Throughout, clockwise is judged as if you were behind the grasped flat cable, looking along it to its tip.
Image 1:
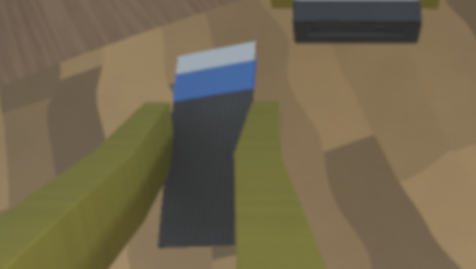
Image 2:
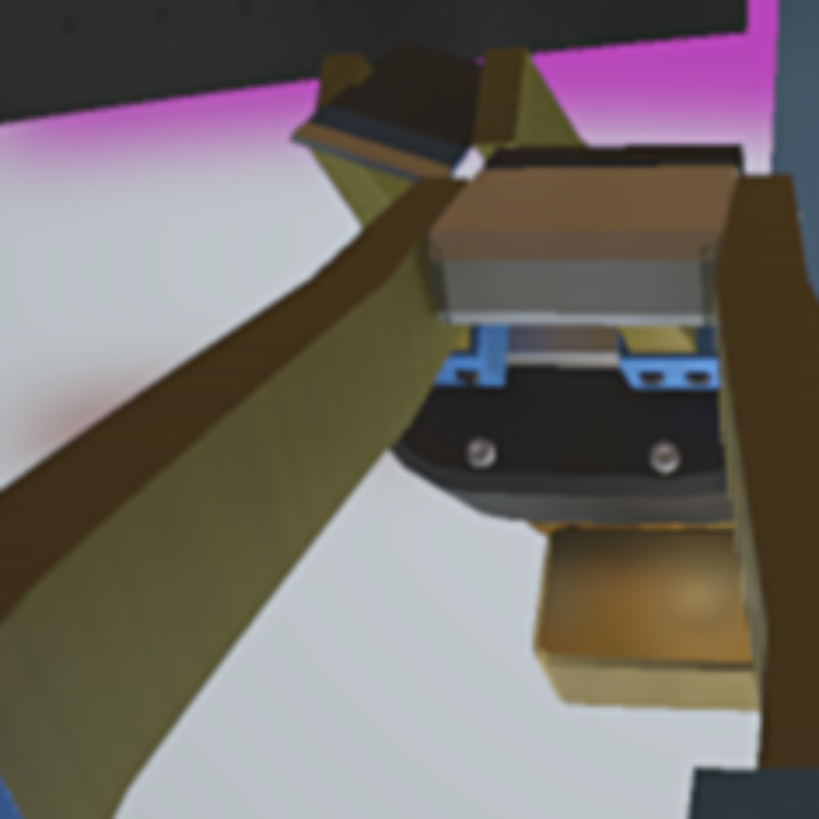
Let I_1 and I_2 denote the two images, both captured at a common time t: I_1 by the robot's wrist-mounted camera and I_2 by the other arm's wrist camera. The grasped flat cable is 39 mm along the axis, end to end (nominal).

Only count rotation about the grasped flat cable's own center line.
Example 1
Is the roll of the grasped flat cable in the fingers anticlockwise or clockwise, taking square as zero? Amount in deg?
anticlockwise, 19 degrees
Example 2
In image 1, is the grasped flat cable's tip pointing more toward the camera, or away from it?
away
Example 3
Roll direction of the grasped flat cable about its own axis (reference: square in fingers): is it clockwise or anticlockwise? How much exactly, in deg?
anticlockwise, 19 degrees
